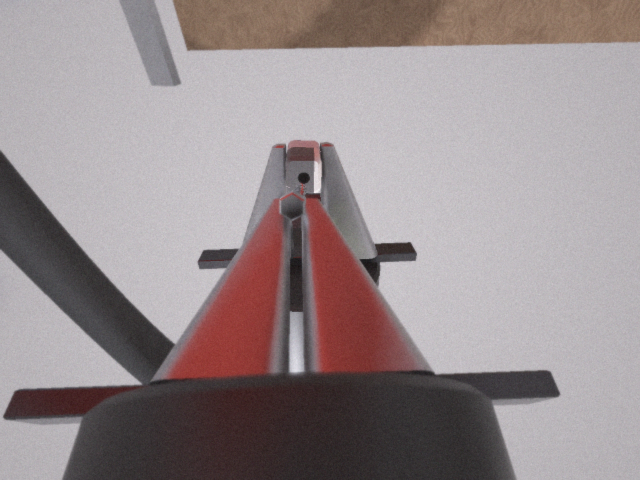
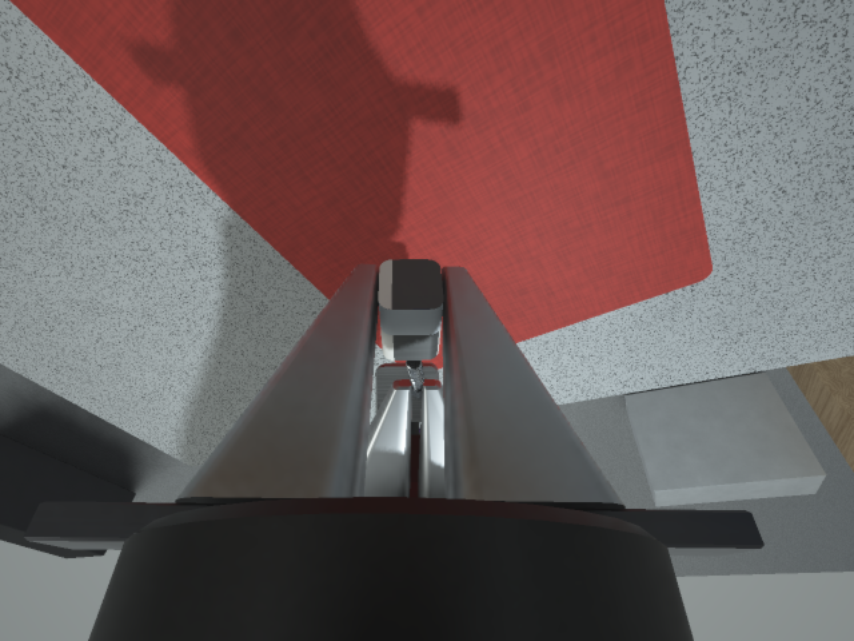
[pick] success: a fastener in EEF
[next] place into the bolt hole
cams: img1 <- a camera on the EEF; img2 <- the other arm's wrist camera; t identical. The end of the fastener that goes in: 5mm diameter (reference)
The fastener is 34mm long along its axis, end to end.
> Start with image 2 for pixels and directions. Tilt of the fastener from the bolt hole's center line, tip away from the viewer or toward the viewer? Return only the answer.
toward

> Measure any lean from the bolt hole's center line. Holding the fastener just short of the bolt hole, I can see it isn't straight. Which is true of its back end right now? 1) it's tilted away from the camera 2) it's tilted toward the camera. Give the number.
1

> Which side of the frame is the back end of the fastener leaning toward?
Right

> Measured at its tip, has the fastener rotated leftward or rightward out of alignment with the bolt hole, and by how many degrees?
Leftward, 3°

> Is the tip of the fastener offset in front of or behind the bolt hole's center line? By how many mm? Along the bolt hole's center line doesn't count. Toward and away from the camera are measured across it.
in front, 0.5 mm

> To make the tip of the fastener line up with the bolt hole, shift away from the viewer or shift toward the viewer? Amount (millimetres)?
away, 0.5 mm
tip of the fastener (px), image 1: (301, 189)
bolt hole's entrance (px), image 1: (303, 178)
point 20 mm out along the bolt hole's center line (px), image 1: (303, 200)
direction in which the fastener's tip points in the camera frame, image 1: [0.03, -0.34, 0.94]
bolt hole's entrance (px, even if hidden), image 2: (410, 340)
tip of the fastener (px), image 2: (413, 361)
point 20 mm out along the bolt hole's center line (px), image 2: (409, 378)
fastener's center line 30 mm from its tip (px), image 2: (418, 386)
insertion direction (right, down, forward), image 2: [0.03, -0.62, -0.78]
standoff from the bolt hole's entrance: 9.8 mm
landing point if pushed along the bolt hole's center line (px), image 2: (414, 341)
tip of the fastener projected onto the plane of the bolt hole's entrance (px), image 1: (301, 179)

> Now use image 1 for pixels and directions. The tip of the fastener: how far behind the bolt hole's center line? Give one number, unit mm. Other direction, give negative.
0.6
